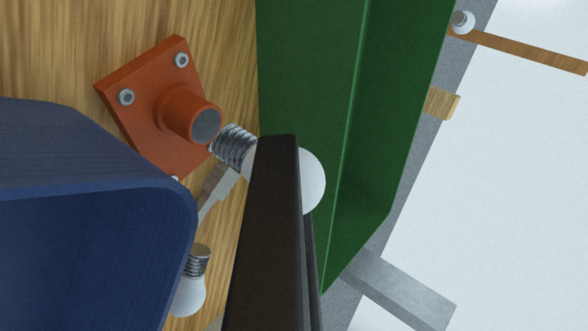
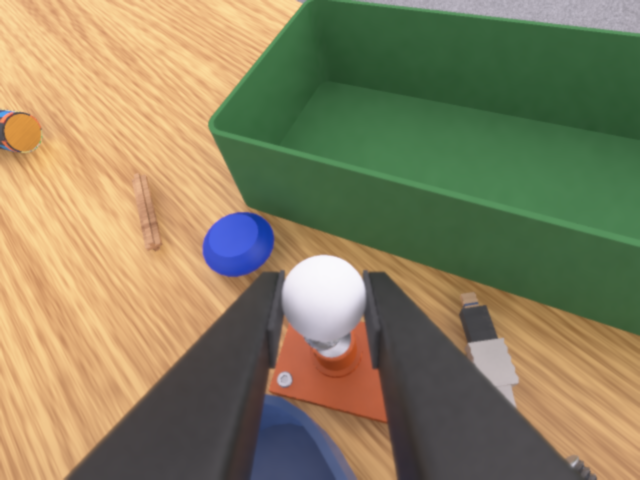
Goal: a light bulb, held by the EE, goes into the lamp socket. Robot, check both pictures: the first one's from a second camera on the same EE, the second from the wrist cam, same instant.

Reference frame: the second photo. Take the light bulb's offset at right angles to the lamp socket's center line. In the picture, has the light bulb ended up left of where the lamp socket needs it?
Yes

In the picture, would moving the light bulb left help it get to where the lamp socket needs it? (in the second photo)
No

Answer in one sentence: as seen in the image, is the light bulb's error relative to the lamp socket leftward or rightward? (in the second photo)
Its error is leftward.

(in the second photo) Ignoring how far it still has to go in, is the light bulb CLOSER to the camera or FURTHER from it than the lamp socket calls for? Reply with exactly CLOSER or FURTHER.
CLOSER

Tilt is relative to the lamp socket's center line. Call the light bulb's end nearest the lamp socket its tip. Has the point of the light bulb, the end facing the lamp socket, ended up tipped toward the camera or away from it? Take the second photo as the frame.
Away from it

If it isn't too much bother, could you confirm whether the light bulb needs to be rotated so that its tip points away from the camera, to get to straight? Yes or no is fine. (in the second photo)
No

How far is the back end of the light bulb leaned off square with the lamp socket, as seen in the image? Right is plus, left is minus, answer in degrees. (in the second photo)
7°
